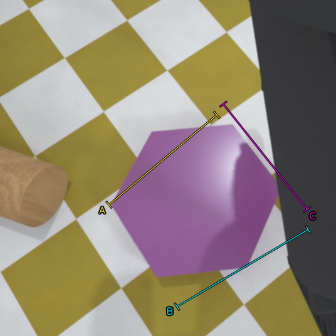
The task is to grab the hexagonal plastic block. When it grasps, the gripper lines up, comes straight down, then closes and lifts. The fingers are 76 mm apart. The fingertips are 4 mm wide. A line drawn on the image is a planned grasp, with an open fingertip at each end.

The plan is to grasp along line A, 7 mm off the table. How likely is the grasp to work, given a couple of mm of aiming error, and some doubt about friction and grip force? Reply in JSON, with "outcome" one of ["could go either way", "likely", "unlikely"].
{"outcome": "unlikely"}
